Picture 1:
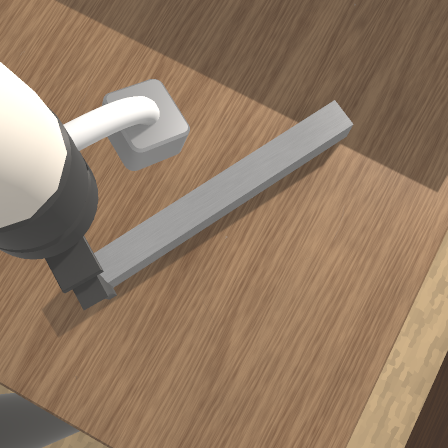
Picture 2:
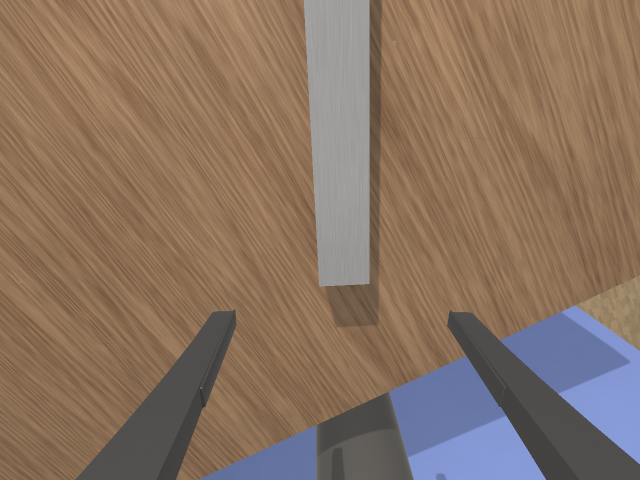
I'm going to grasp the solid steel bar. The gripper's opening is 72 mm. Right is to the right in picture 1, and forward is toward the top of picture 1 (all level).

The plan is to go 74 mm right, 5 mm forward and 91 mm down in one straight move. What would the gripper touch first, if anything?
The solid steel bar
